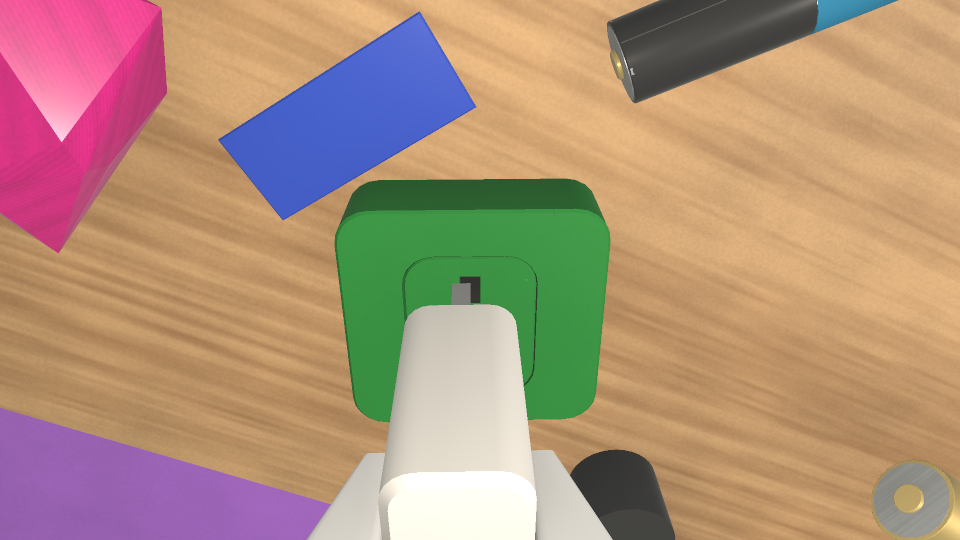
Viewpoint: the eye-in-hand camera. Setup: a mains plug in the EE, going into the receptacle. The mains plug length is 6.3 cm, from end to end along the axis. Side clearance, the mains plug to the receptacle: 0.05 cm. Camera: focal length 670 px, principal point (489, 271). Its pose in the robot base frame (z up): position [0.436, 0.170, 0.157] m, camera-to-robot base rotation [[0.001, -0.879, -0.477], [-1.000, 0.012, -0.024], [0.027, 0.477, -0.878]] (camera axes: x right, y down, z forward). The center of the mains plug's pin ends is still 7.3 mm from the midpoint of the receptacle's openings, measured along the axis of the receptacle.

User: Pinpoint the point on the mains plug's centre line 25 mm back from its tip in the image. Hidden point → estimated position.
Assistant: (461, 405)

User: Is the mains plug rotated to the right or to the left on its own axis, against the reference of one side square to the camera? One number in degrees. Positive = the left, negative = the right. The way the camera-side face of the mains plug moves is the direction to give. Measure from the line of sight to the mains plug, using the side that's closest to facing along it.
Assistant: 2

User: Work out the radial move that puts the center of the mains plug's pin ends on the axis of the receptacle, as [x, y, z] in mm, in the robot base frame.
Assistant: [-3.1, -1.9, 0.0]

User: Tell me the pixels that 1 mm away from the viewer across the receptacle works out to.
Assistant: 3.4

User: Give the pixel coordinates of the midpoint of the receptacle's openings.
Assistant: (470, 328)

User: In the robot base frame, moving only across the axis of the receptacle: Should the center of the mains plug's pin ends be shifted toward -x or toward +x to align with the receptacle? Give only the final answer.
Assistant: -x

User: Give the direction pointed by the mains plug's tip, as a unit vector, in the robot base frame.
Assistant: [0.00, 0.00, -1.00]

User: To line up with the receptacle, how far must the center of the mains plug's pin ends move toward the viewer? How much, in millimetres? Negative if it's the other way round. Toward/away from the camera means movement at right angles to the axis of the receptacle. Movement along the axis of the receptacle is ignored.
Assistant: -3.0

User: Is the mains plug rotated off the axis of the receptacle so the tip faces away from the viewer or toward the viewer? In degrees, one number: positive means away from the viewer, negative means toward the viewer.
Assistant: 0

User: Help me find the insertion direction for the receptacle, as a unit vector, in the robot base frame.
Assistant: [0.00, 0.00, -1.00]

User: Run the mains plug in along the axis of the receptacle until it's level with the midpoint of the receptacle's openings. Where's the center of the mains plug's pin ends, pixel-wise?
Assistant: (462, 318)

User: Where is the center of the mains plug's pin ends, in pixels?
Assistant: (462, 335)

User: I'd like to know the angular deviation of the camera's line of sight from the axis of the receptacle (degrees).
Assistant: 33°

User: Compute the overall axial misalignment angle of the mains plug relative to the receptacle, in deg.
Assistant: 0°
